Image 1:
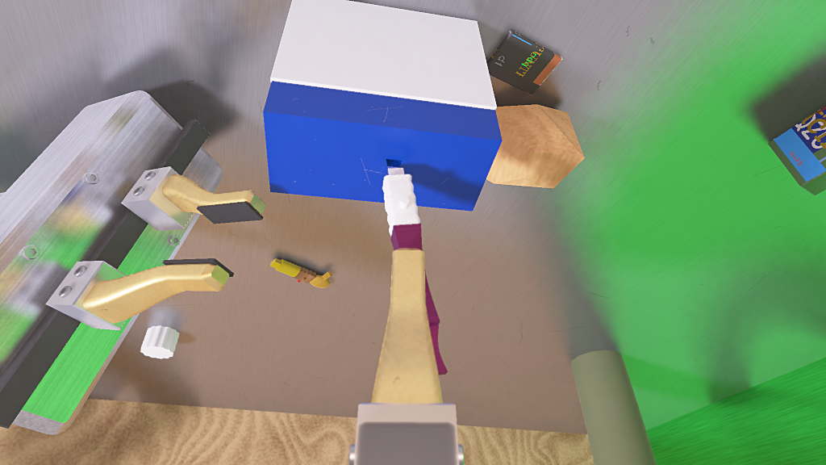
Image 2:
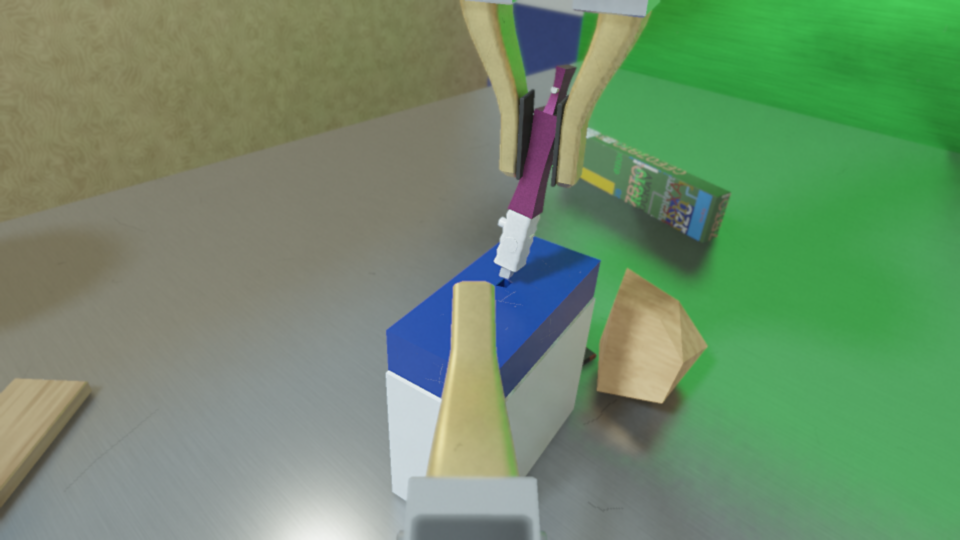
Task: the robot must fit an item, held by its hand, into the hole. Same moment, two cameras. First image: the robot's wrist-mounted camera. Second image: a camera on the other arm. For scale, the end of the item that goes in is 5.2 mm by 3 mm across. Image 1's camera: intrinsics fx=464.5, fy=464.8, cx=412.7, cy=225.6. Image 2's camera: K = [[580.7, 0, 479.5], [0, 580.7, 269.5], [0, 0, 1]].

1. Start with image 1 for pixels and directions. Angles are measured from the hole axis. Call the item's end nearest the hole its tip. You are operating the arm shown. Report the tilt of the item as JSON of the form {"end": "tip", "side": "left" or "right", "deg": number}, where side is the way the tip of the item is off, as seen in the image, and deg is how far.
{"end": "tip", "side": "left", "deg": 8}

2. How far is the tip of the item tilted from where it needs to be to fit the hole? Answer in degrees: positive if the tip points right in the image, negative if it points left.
-8°

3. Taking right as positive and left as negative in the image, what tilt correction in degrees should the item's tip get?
8°

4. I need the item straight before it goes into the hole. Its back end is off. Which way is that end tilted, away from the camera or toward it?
Away from the camera.

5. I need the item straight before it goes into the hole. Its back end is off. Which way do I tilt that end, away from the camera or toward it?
Toward the camera.

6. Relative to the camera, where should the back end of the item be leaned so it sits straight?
Toward the camera
